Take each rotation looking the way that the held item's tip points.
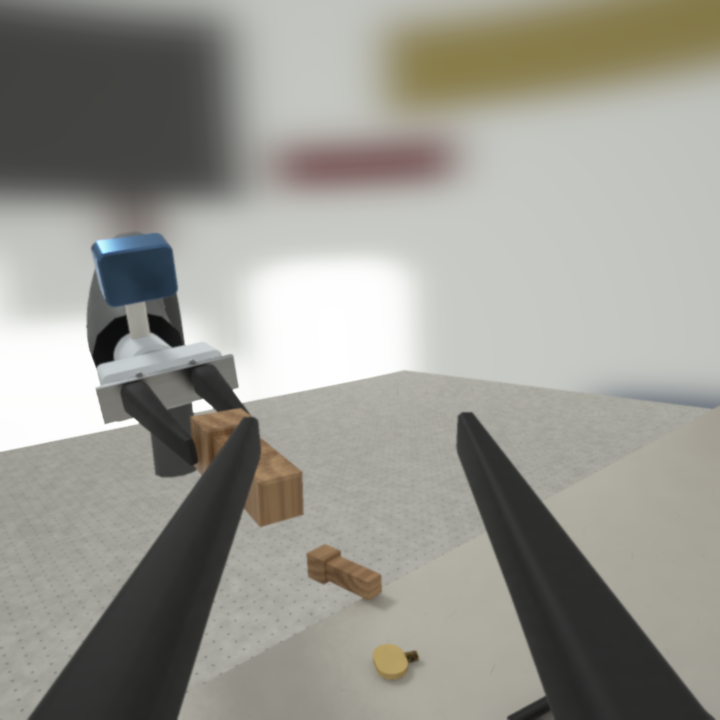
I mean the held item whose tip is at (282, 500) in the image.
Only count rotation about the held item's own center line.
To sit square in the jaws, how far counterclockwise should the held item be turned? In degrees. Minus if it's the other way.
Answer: -7
